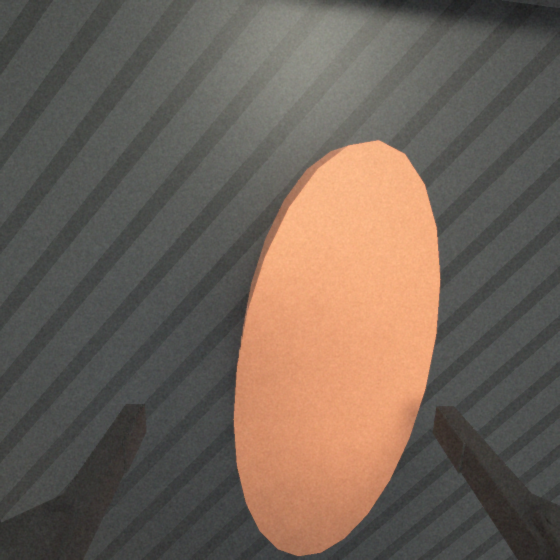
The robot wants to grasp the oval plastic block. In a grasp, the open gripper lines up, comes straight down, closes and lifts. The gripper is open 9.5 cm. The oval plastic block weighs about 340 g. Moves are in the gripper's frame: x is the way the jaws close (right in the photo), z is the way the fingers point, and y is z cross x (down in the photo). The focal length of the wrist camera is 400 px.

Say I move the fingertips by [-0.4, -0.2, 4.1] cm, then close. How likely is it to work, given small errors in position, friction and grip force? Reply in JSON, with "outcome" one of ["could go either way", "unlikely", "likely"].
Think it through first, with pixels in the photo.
Open fingertips: [163, 357] and [386, 359]
Their height above the table: 2.0 cm
Way in: a finger hits the oval plastic block at [399, 392].
Answer: {"outcome": "unlikely"}
